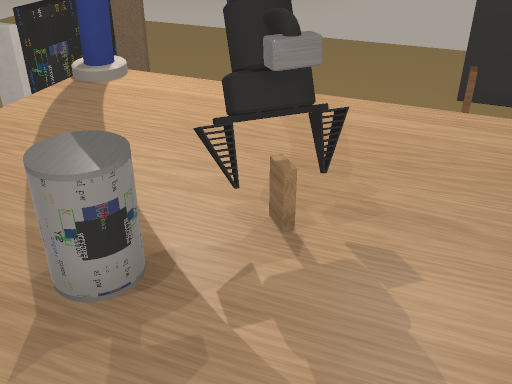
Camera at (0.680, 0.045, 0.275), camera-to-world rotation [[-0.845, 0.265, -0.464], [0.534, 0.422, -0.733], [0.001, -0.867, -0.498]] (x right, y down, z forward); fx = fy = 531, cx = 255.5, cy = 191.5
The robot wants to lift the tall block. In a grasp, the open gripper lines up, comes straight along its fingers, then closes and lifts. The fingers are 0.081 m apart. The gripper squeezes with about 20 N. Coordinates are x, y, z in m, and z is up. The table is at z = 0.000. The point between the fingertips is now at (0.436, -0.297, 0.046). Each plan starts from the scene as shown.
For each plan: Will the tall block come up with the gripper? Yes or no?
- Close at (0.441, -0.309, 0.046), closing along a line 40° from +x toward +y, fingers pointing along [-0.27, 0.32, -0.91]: No
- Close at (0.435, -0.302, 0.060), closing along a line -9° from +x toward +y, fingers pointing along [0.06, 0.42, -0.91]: Yes
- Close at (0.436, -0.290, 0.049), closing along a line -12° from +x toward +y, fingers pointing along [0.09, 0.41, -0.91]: Yes
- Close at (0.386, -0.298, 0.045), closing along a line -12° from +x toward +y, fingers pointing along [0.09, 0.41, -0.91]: No
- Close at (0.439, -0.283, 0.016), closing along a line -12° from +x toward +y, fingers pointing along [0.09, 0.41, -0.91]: Yes
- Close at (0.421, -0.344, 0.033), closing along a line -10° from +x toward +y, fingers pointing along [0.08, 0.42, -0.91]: No
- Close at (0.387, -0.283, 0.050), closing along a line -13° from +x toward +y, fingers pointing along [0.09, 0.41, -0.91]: No
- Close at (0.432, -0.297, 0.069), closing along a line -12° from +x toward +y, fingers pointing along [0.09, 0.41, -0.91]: No
